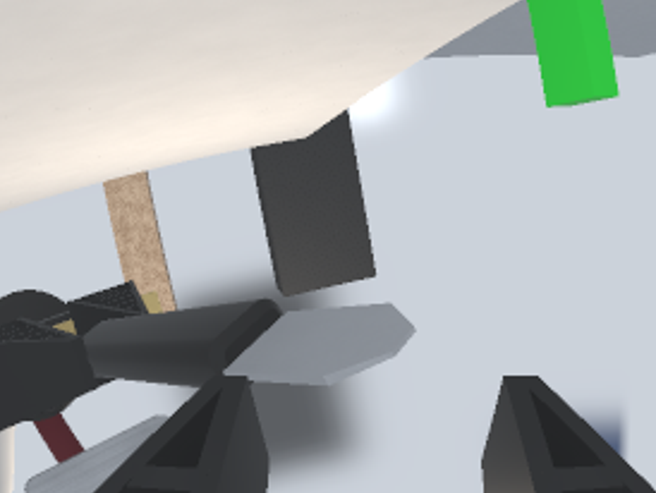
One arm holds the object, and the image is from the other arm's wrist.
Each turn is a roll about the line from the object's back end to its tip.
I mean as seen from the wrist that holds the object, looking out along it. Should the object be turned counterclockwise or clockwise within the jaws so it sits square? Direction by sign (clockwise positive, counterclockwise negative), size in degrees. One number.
-18
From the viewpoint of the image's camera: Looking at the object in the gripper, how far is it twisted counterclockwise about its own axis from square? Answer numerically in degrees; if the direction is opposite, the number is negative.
18
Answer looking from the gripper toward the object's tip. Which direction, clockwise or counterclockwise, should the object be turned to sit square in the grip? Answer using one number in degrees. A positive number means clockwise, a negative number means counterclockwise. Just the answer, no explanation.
-18
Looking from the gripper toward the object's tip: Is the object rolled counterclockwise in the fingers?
no
